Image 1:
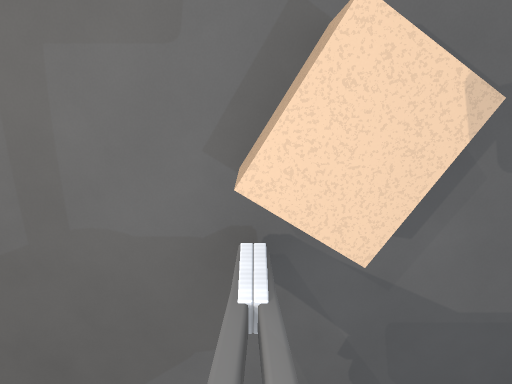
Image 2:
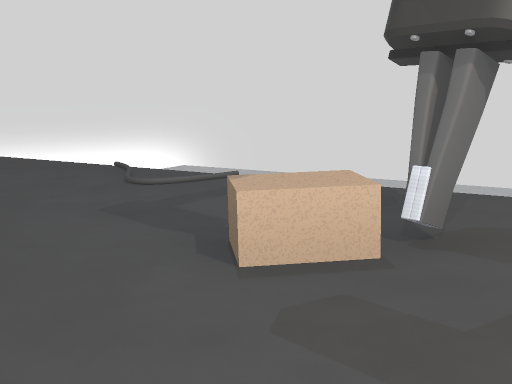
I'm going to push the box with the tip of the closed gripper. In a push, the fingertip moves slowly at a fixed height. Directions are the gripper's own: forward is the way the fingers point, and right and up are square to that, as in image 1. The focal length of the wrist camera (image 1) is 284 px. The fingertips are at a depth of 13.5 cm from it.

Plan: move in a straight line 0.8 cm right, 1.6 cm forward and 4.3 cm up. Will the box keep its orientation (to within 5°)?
No

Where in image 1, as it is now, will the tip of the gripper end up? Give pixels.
[271, 164]

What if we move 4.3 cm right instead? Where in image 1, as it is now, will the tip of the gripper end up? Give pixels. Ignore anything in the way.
[343, 259]

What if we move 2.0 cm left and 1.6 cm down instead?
[213, 281]

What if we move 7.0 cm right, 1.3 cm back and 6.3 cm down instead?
[375, 351]

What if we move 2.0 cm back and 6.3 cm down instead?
[252, 364]
